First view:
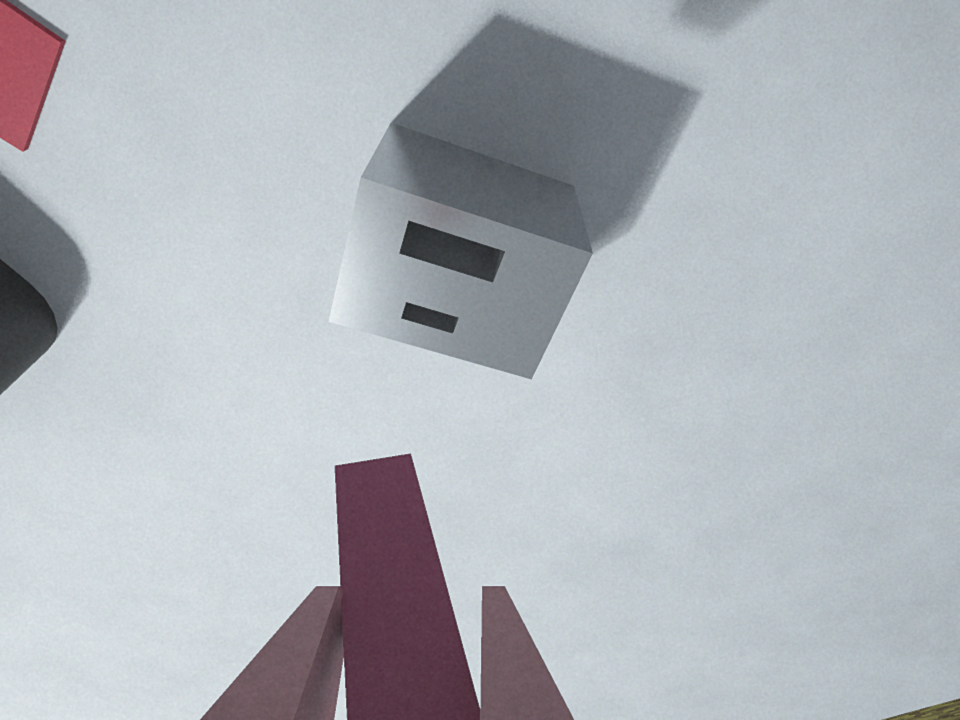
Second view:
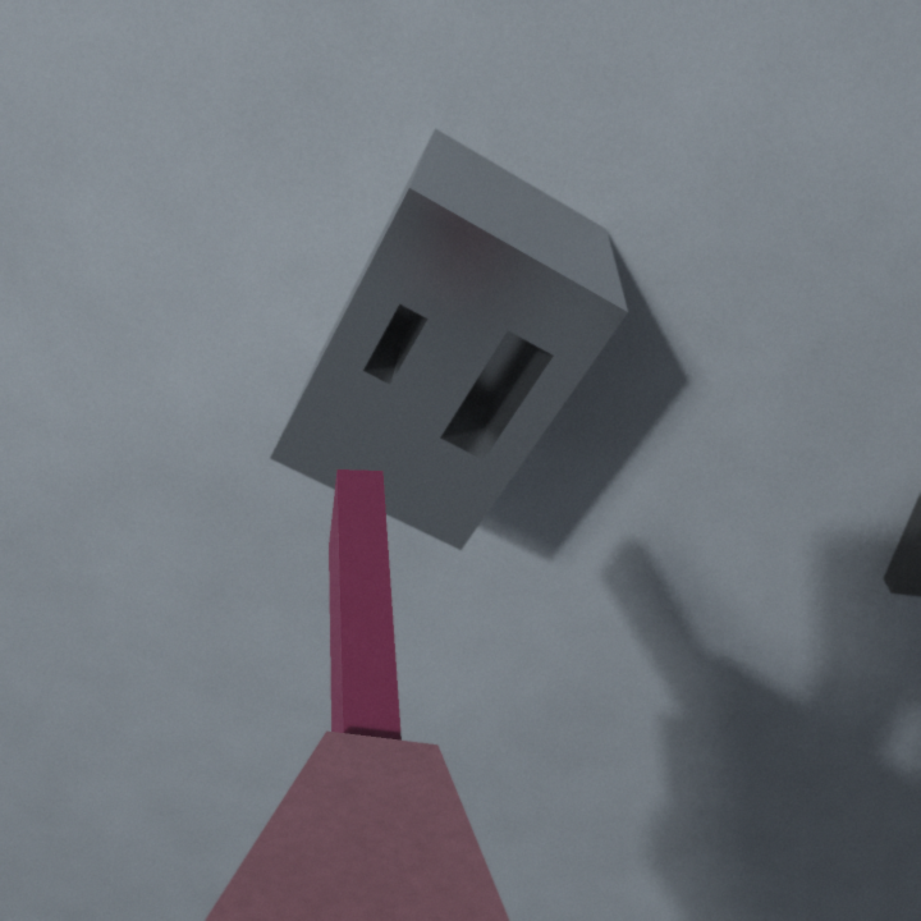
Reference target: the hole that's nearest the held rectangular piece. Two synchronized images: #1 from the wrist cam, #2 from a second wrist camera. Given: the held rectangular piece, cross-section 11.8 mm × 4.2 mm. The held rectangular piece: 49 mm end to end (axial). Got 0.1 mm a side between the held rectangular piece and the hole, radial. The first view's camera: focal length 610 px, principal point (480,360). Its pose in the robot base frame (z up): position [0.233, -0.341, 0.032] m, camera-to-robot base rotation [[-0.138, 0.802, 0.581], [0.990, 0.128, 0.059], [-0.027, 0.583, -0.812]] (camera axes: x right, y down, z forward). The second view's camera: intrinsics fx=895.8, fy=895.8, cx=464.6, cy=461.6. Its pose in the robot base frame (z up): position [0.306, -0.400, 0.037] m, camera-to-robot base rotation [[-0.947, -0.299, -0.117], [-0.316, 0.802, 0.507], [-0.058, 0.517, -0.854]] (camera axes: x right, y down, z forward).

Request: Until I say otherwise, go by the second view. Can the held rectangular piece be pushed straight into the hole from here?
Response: Not yet. Swing the held rectangular piece's rear end 14.4° left and 14.2° to the near side, pivoting on its tip. Turn it 19.2° clockwise, as seen from its rear end. Shift the held rectangular piece 0.1 cm left and 0.4 cm to the far side. Then guide it straight in.

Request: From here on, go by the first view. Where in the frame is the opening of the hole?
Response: (429,318)

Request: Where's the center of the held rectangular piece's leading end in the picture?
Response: (374,470)

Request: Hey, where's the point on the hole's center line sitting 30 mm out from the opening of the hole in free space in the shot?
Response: (414,405)

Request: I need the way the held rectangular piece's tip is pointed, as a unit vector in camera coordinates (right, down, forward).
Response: [-0.24, -0.37, 0.90]

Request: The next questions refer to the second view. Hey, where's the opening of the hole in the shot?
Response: (394,345)

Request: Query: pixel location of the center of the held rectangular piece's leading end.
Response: (354,509)

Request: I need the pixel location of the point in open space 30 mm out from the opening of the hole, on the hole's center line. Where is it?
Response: (362,449)

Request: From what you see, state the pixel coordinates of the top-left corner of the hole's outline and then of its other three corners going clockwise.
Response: (399,303), (427,318), (390,384), (362,370)

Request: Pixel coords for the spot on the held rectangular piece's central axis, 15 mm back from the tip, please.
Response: (360,646)

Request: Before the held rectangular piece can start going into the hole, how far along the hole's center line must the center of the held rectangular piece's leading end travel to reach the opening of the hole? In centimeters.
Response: 4.8 cm

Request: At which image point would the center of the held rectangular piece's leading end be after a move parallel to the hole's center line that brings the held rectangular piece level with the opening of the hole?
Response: (409,321)

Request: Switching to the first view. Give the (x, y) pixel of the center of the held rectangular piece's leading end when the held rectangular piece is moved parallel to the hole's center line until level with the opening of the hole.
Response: (411,311)

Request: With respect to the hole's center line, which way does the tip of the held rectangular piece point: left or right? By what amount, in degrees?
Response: Left, 12.1°

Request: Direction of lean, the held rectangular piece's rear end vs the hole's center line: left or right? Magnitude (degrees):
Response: Right, 12.1°
